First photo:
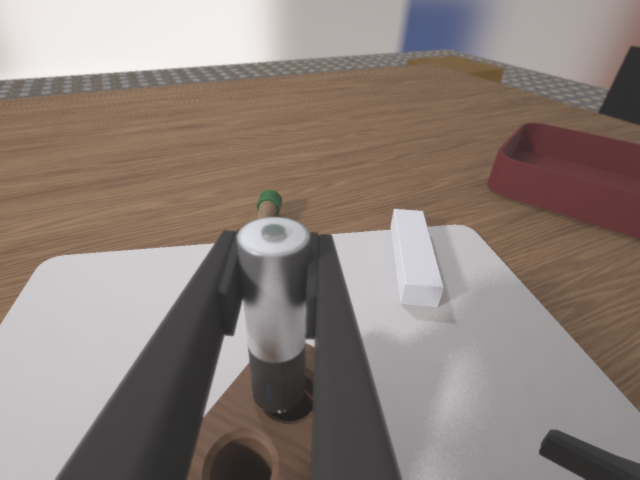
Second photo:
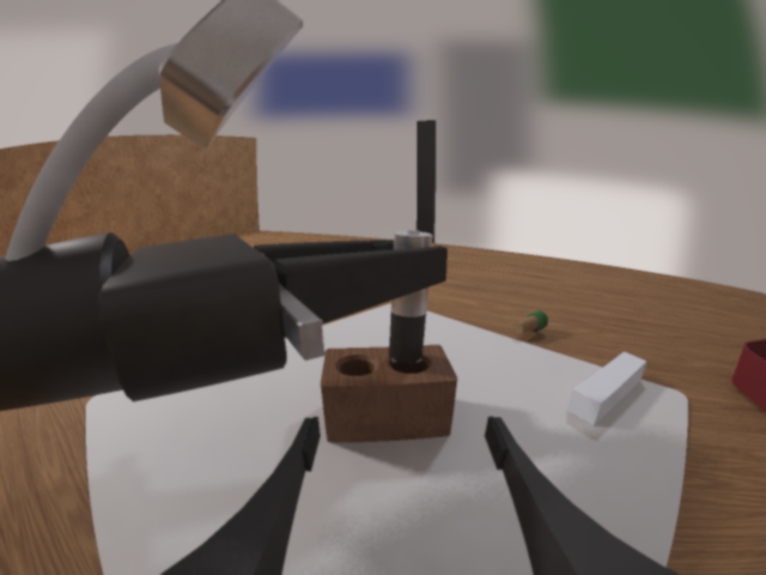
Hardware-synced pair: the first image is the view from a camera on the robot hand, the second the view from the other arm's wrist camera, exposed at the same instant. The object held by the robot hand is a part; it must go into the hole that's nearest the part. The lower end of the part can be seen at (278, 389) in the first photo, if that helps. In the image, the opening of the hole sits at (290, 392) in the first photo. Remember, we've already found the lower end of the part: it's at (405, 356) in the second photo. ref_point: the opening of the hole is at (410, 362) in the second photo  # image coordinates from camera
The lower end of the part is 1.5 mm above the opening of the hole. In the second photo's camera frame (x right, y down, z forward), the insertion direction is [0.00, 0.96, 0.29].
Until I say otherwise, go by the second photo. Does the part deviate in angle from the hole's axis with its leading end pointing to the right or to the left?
Left
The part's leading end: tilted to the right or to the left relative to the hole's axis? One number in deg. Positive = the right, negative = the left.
-2
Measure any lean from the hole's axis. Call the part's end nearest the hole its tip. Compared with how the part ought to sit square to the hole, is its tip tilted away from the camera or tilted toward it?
Toward it
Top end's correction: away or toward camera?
toward
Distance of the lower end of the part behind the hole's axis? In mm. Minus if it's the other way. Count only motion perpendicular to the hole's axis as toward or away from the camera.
3
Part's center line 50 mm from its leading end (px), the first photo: (275, 279)
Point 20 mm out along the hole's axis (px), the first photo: (290, 357)
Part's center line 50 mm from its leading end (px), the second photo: (411, 264)
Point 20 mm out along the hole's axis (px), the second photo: (411, 328)
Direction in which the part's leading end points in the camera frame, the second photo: [-0.04, 0.96, 0.26]
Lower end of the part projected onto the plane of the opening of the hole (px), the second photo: (405, 359)
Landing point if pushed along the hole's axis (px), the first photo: (278, 391)
